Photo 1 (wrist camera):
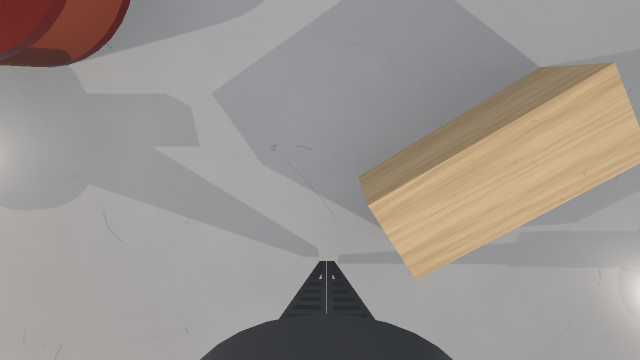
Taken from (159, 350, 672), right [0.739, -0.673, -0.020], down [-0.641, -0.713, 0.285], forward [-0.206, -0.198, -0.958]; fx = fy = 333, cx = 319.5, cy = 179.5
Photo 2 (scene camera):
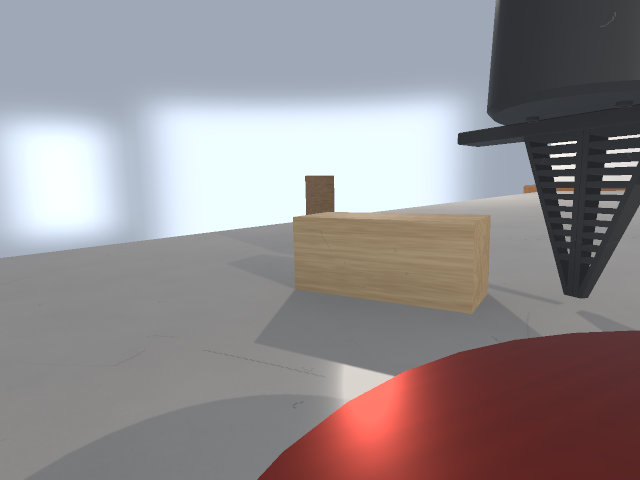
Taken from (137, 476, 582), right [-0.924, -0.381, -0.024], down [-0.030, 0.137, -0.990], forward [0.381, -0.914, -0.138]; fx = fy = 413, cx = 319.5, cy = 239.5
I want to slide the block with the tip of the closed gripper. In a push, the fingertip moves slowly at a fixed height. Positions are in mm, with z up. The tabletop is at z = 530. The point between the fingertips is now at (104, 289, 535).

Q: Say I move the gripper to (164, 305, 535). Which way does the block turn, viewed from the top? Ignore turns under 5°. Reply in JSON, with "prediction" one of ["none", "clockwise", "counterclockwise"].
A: {"prediction": "clockwise"}
